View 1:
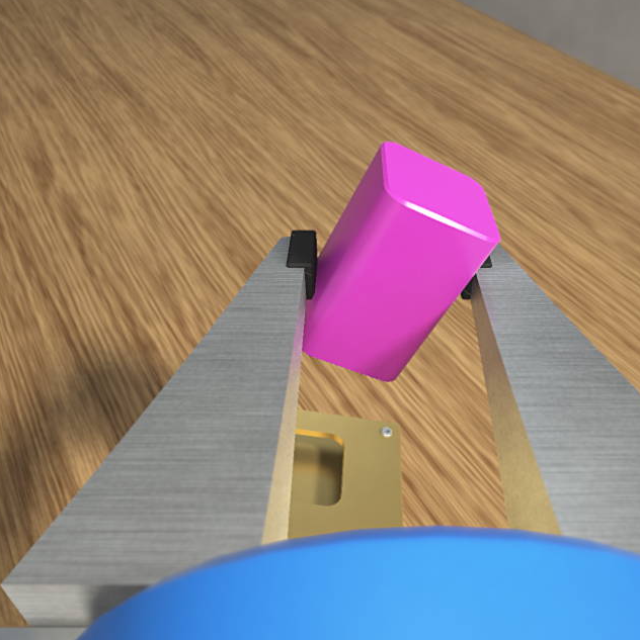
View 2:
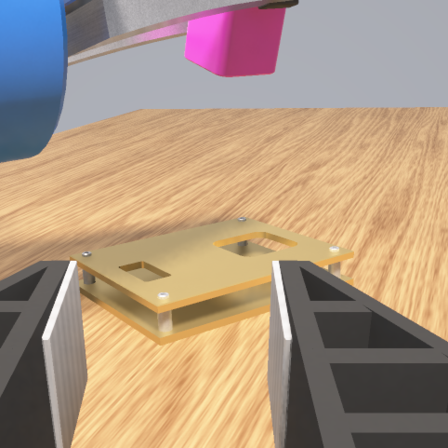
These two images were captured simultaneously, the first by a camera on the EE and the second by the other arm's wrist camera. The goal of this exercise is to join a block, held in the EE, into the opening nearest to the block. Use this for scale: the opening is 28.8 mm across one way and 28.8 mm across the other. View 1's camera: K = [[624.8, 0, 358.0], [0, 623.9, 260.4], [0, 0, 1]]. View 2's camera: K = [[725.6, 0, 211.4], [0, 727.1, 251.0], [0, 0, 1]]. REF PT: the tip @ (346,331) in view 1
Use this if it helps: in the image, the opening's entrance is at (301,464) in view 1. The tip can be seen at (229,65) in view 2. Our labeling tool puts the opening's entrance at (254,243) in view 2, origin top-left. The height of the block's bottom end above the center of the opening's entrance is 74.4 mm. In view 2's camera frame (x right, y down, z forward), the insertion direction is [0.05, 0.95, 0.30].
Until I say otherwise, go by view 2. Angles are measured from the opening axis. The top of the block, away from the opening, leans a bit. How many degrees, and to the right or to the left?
11° to the right

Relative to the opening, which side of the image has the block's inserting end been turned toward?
Left

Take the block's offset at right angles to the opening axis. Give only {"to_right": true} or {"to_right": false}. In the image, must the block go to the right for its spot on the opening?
{"to_right": true}

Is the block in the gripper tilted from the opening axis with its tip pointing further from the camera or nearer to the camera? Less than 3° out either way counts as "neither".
further

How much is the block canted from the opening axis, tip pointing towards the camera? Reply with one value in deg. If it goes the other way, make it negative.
-12

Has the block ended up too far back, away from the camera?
No

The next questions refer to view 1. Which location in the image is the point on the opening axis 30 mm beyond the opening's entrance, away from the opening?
(314,406)

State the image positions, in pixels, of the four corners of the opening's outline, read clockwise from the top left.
(266,424), (345,435), (341,507), (252,496)

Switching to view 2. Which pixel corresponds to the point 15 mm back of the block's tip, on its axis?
(235,25)

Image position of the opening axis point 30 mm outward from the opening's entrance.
(252,173)

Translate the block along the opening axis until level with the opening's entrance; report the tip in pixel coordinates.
(236,250)

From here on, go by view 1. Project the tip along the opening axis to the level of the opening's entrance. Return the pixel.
(307,496)
